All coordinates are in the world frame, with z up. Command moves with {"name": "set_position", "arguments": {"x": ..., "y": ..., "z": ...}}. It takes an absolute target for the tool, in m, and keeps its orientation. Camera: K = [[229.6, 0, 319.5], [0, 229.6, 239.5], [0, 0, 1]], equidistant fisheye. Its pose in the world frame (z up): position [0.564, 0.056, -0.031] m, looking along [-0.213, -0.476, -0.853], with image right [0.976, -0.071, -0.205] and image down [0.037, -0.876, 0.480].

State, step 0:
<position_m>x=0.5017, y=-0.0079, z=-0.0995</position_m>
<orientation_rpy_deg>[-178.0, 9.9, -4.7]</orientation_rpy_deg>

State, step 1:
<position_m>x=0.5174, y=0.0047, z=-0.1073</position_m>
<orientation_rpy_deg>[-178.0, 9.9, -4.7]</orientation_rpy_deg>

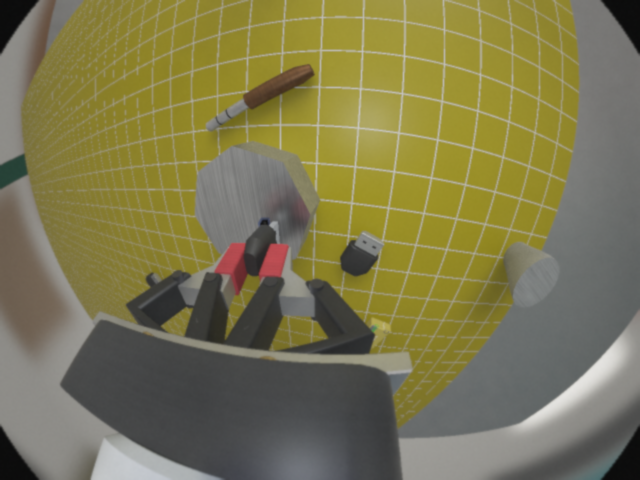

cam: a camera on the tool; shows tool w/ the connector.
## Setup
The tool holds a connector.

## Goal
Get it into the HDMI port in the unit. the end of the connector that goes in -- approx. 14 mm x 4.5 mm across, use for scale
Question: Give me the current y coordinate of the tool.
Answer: 0.0047 m

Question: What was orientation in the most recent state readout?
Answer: [-178.0, 9.9, -4.7]

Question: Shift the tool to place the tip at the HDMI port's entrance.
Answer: {"name": "set_position", "arguments": {"x": 0.5116, "y": 0.0047, "z": -0.1086}}

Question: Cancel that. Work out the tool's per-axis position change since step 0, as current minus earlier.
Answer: x=0.0157, y=0.0126, z=-0.0078
